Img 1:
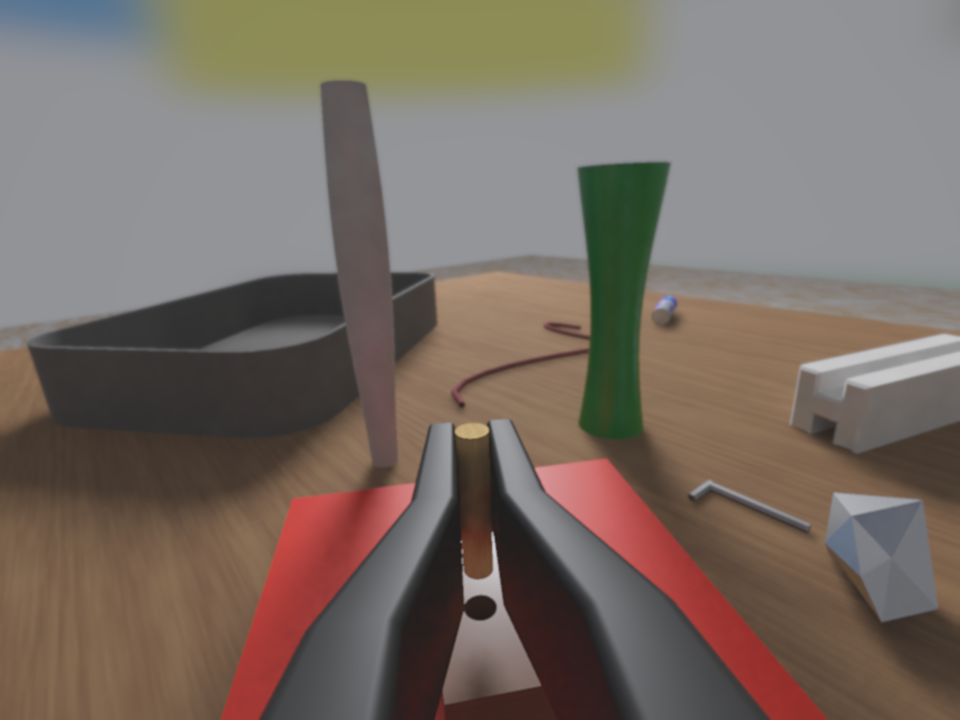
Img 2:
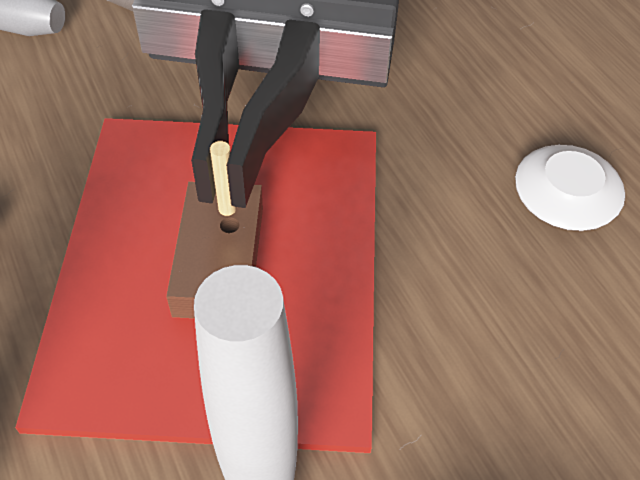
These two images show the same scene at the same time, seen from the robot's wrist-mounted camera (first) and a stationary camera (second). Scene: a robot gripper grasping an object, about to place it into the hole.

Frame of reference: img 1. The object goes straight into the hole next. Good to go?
Yes. It's lined up and straight, so slide it straight in.
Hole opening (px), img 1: (480, 607)
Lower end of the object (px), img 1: (478, 568)
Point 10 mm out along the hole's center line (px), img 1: (478, 569)
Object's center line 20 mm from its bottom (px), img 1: (474, 485)
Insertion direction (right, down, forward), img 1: [0.04, 0.95, 0.31]
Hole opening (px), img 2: (229, 225)
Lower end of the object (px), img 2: (227, 208)
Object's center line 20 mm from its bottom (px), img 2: (222, 172)
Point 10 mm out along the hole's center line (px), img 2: (227, 208)
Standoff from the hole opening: 10.2 mm
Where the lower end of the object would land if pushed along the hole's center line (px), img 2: (229, 225)
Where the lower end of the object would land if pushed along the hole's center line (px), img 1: (480, 607)
